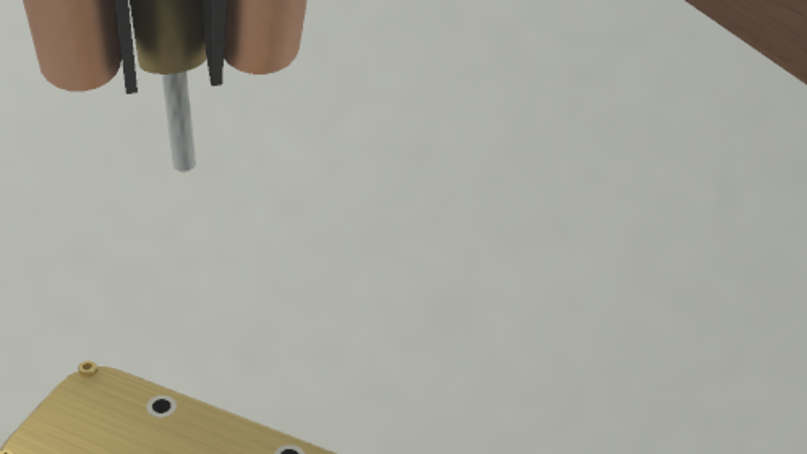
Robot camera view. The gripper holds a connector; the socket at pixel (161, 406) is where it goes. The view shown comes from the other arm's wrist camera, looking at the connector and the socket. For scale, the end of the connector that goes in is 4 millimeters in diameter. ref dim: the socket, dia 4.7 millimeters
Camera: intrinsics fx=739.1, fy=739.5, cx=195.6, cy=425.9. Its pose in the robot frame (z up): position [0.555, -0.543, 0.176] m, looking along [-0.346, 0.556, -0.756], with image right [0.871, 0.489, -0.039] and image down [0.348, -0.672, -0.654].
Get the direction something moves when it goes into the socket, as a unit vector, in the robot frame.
[0.00, 0.00, -1.00]
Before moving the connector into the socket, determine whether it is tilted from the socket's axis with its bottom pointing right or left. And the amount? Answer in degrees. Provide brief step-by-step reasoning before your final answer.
Bottom at (184, 168)
20 mm back along its center line: (171, 46)
If it were straight, that would be at (178, 47)
The difference has a component of 6.9 px left
At about 6.57 px/mm, that's 6.9 / 6.57 = 1.1 mm
Its upper end leans asin(1.1 / 20) = 3° that way, so its bottom points right
So: 3 deg right
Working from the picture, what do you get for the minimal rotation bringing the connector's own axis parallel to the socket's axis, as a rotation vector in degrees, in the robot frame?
[0, 4, 0]
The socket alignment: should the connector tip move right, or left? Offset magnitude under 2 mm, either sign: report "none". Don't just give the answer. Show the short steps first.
Bottom at (184, 168), socket at (161, 406)
Gap along the axis ≈ 64.1 mm
Pushed straight in, it lands at (198, 415)
Its miss has a component of 35.9 px right
Scale that way ≈ 4.18 px/mm
Offset = 35.9 / 4.18 = 8.6 mm
So: left
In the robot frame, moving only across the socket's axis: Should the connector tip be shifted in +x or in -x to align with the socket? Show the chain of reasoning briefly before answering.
Move right ≈ -8.6 mm, along [0.83, 0.55, 0.00]
Move away from the camera ≈ 4.0 mm, along [-0.55, 0.83, 0.00]
x: -8.6 × 0.83 + 4.0 × -0.55 = -9.3 mm
So: -x
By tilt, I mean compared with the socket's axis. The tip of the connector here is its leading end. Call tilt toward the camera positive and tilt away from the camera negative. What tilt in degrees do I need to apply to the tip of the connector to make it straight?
-2°
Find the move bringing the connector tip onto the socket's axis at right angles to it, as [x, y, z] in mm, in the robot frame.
[-9.4, -1.4, 0.0]
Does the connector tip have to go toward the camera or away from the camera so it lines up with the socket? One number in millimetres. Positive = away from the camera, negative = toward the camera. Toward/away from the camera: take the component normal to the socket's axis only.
4.0
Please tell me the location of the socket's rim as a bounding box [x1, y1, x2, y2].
[151, 399, 171, 413]
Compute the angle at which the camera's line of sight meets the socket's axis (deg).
43
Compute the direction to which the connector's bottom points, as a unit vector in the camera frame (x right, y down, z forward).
[0.09, 0.68, 0.73]
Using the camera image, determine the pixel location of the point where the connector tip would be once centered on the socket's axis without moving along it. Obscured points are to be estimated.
(134, 160)
